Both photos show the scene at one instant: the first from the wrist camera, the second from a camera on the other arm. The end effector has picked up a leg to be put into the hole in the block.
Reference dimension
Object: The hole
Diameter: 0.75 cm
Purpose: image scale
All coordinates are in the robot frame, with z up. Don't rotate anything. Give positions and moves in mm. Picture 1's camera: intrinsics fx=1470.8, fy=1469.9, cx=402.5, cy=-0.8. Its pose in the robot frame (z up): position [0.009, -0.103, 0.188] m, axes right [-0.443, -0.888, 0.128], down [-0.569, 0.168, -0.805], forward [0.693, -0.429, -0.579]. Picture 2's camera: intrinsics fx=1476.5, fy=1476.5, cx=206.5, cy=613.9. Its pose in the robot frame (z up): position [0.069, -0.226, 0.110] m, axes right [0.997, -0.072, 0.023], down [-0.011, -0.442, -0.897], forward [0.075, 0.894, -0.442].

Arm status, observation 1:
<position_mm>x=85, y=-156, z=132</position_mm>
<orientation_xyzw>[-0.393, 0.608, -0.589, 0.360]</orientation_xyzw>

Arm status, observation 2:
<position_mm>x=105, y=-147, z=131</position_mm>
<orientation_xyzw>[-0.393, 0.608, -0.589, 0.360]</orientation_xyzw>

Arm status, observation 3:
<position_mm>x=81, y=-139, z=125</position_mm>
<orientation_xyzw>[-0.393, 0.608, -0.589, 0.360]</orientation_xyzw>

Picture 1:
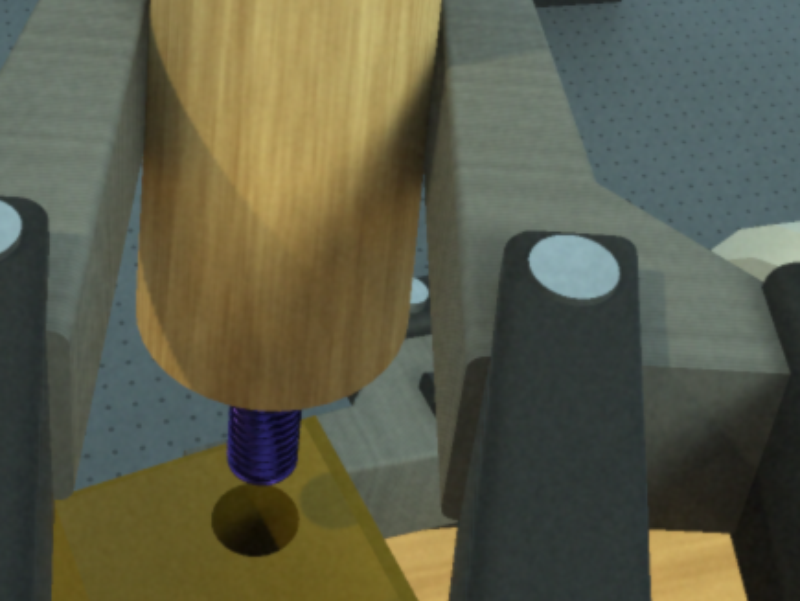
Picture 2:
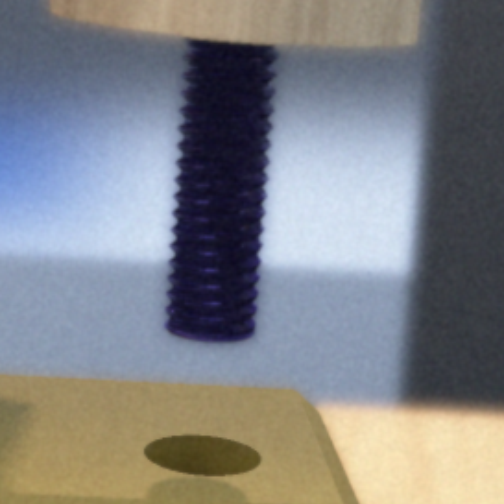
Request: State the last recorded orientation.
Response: [-0.393, 0.608, -0.589, 0.360]
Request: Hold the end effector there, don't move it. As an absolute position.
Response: x=81, y=-139, z=125
